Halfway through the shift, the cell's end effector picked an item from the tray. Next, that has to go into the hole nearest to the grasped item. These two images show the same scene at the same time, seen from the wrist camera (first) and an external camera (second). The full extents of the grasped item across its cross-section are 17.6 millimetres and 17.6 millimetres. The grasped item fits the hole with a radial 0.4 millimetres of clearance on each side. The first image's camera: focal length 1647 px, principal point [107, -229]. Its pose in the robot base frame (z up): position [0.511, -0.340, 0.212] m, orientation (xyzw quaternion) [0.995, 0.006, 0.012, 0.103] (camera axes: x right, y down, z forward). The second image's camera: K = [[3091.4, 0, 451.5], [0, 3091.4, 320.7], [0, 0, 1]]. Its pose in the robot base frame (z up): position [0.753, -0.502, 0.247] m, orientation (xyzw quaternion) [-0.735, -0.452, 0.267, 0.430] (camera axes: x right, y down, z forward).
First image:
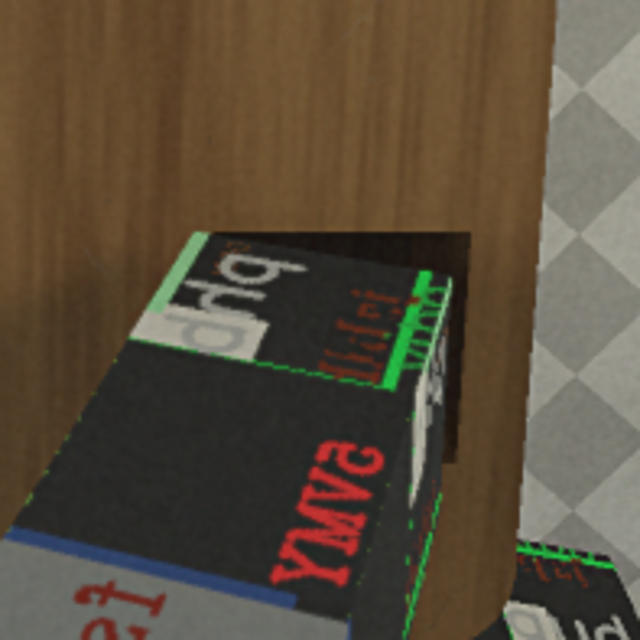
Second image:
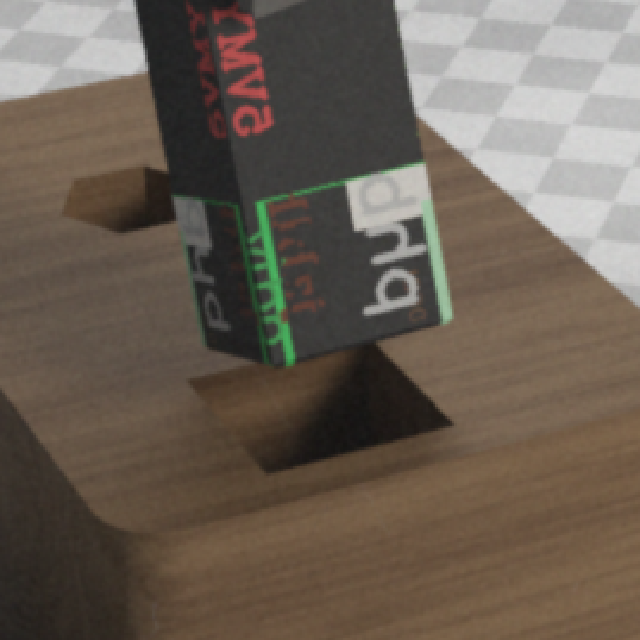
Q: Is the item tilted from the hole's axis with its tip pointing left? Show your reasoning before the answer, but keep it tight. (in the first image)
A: Tip at [317, 366]
20 mm back along its center line: [242, 551]
If it were straight, that would be at [369, 562]
The difference has a component of 120.8 px left
At about 17.38 px/mm, that's 120.8 / 17.38 = 7.0 mm
Its tail end leans asin(7.0 / 20) = 20° that way, so its tip points right
Final answer: No
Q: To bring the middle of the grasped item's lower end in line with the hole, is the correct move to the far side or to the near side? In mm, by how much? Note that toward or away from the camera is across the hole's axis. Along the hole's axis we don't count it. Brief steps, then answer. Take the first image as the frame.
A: The first image: tip at [317, 366], hole at [336, 349]
The second image: tip at [326, 336], hole at [319, 402]
Let g be the gap along the axis, d the offset away from the first image's camera, and s the offset to the right in the first image
s ≈ -1.6 mm
In the first image it looks 0.7 mm out along the axis: 0.53 g + 0.85 d + 0.01 s = 0.7
In the second image it looks 5.9 mm out along the axis: 0.86 g - 0.33 d - 0.39 s = 5.9
Solving: g = 5.2 mm, d = -2.4 mm
Final answer: Far side, 2.4 mm
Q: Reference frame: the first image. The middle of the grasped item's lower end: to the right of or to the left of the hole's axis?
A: Left
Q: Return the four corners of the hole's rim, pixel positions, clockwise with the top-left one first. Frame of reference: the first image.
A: [212, 231], [471, 232], [456, 464], [205, 464]
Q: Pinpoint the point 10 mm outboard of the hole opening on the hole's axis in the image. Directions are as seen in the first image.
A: [360, 432]
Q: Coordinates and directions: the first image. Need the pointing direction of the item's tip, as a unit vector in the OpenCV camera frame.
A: [0.34, -0.20, 0.92]
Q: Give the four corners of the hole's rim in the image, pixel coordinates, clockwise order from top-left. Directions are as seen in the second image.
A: [185, 380], [367, 335], [455, 425], [266, 474]
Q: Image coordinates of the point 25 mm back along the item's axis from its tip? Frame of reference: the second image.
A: [274, 66]
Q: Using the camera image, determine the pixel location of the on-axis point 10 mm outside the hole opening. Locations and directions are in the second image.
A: [316, 305]
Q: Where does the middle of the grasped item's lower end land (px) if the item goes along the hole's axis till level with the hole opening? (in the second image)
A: [327, 386]
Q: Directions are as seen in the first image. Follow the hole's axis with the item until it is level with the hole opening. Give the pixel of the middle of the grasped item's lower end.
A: [307, 325]
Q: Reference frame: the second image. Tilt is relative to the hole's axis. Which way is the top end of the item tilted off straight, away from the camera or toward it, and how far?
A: Away from the camera, 19 degrees
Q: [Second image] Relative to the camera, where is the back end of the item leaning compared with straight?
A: Away from the camera
